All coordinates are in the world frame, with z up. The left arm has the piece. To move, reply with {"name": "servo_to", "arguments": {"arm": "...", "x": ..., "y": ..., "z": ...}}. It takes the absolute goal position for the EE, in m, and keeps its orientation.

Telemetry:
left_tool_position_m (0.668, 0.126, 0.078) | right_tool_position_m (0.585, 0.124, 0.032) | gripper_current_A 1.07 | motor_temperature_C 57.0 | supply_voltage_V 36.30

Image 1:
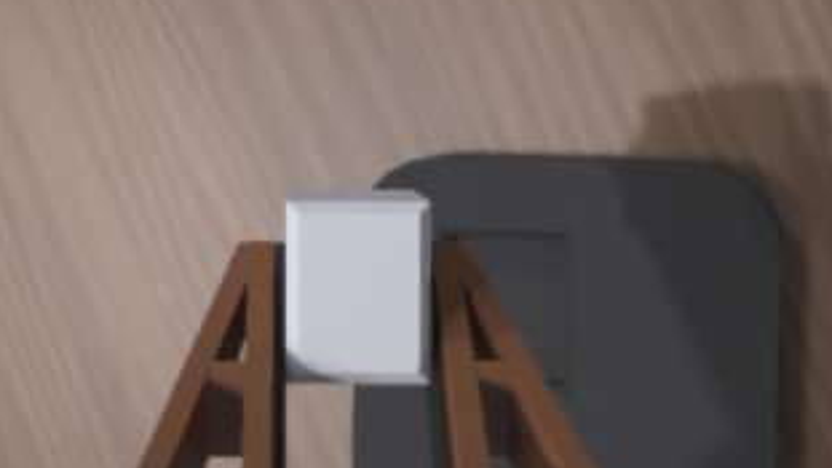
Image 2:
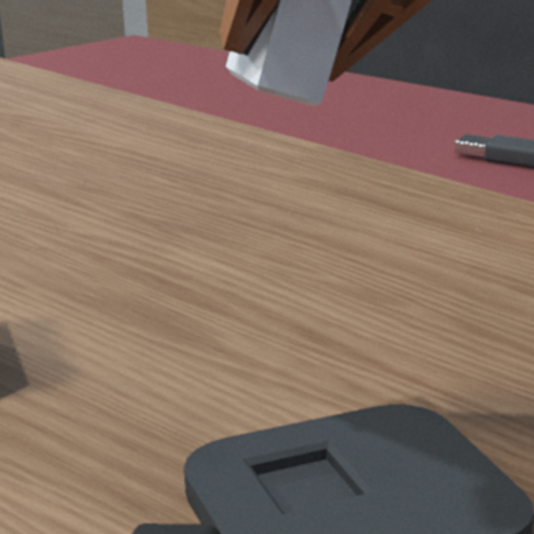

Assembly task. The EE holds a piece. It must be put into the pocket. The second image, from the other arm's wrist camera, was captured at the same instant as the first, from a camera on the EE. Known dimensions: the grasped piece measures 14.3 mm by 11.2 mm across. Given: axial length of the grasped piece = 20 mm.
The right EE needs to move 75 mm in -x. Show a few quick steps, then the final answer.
Now at (0.585, 0.124, 0.032)
Move by (-0.075, 0.000, 0.000)
x: 0.585 - 0.075 = 0.510
y: 0.124 + 0.000 = 0.124
z: 0.032 + 0.000 = 0.032
=> {"name": "servo_to", "arguments": {"arm": "right", "x": 0.510, "y": 0.124, "z": 0.032}}
